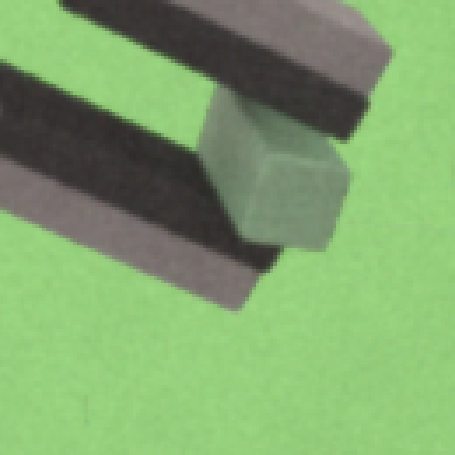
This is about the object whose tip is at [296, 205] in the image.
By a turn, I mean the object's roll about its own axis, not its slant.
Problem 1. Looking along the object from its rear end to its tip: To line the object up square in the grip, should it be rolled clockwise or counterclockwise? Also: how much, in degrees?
13° counterclockwise
